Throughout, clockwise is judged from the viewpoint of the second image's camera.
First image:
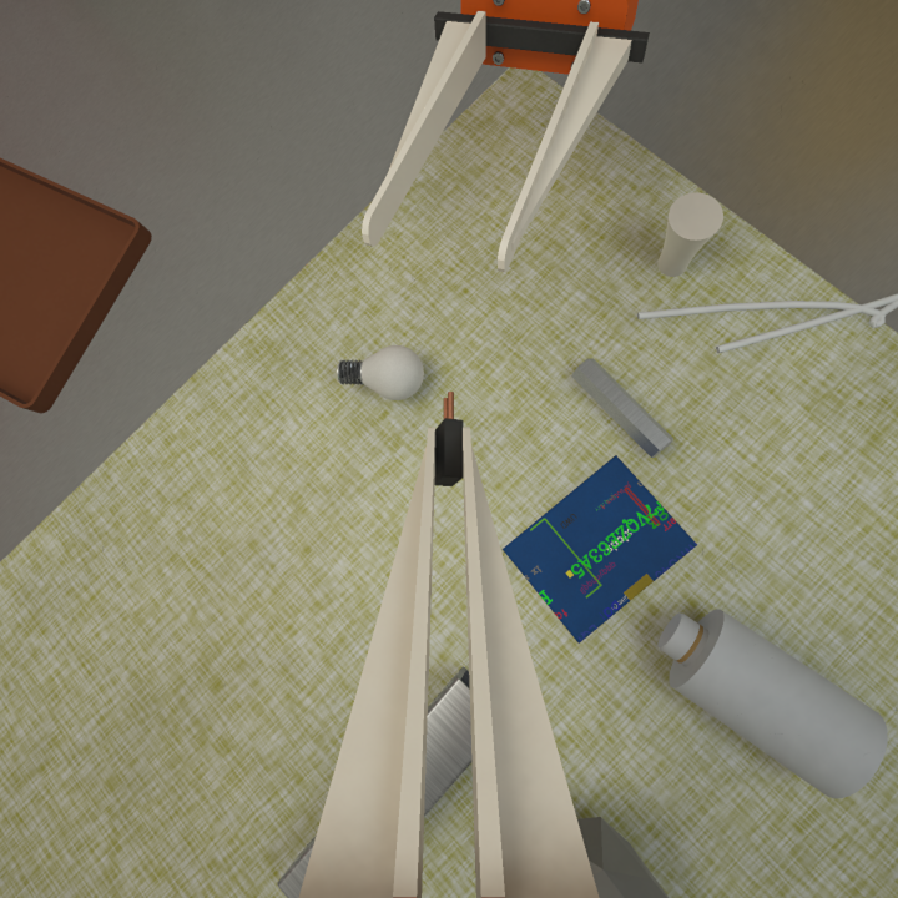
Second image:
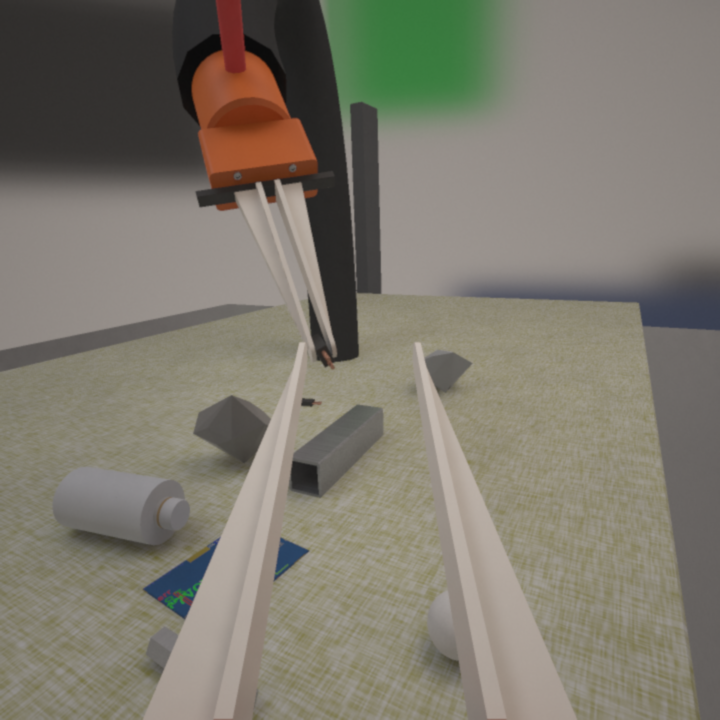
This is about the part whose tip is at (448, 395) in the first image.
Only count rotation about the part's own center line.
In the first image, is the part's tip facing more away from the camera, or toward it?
Away
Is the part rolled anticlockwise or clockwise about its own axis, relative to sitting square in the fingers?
Anticlockwise
